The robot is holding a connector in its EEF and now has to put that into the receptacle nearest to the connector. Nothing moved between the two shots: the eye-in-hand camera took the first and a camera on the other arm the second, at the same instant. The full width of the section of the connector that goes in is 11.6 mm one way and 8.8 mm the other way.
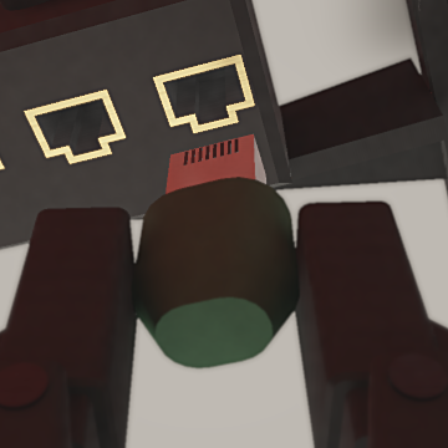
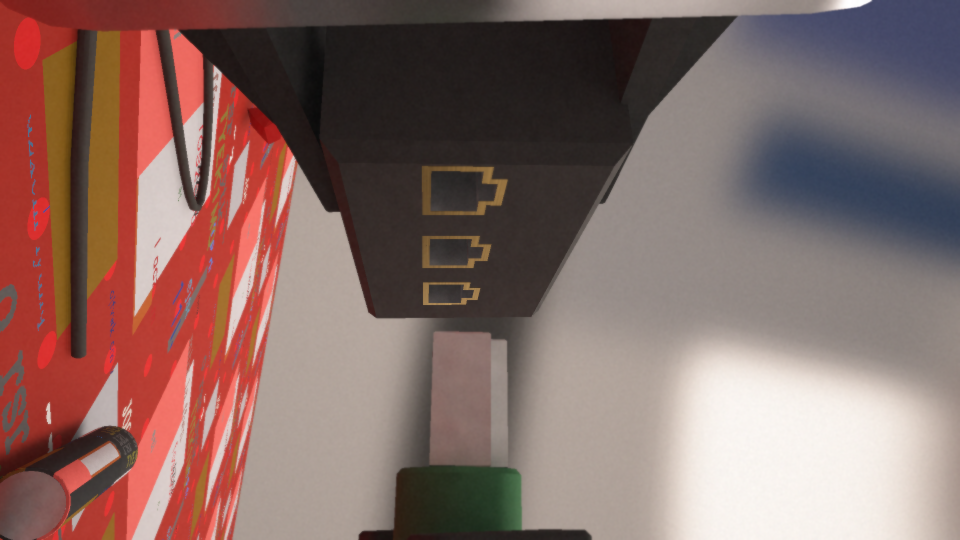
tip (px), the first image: (218, 164)
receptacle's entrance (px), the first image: (204, 91)
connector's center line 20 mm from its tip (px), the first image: (216, 253)
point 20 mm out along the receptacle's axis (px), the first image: (204, 159)
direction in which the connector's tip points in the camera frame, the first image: [0.03, -0.59, 0.81]
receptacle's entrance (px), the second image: (455, 192)
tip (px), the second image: (460, 342)
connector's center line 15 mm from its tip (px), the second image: (458, 470)
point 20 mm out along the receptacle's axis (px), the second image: (458, 331)
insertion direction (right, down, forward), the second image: [-0.04, -0.93, 0.35]
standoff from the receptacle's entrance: 22 mm
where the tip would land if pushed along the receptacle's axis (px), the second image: (456, 185)
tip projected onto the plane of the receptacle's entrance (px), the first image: (216, 88)
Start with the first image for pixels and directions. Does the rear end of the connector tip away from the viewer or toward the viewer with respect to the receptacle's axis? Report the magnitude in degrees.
2° toward
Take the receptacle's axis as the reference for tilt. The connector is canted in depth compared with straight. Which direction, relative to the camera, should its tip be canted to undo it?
Toward the camera
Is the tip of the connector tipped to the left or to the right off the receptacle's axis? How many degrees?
2° right
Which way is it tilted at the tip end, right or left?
right
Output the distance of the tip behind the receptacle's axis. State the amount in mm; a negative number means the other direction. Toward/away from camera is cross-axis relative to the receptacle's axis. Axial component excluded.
0
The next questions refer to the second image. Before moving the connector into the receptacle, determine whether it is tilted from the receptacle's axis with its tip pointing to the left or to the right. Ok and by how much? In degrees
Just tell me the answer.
2° right
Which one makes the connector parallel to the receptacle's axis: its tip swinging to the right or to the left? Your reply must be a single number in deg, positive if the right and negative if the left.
-2
